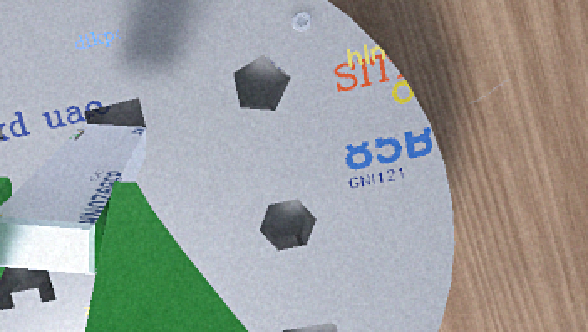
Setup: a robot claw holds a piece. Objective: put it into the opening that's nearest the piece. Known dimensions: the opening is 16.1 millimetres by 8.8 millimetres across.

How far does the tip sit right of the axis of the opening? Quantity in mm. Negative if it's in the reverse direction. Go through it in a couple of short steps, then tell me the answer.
Tip at (114, 140), opening at (115, 120)
Gap along the axis ≈ 24.0 mm
Pushed straight in, it lands at (127, 129)
Its miss has a component of 13.0 px right
Scale that way ≈ 3.51 px/mm
Offset = 13.0 / 3.51 = 3.7 mm
So: 3.7
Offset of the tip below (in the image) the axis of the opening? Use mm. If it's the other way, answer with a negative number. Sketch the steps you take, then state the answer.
Tip at (114, 140), opening at (115, 120)
Gap along the axis ≈ 24.0 mm
Pushed straight in, it lands at (127, 129)
Its miss has a component of 9.0 px down in the image
Scale that way ≈ 3.58 px/mm
Offset = 9.0 / 3.58 = 2.5 mm
So: 2.5
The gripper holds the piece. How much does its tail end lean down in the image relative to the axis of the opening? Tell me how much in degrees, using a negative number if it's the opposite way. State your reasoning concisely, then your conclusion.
Tip at (114, 140)
50 mm back along its center line: (69, 206)
If it were straight, that would be at (69, 180)
The difference has a component of 26.0 px down in the image
At about 5.79 px/mm, that's 26.0 / 5.79 = 4.5 mm
Its tail end leans asin(4.5 / 50) = 5° that way, so its tip points up in the image
So: 5
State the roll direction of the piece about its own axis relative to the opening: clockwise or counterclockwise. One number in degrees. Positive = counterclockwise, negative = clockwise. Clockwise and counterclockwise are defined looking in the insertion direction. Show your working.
Across its tip, its midline runs from (87, 139) to (142, 142)
Matched to the opening, that would run from (88, 146) to (141, 134)
So it's rolled about 16° clockwise
So: -16
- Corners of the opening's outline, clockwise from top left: (83, 111), (138, 97), (146, 128), (91, 141)
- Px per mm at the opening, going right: 3.5
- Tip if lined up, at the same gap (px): (100, 130)
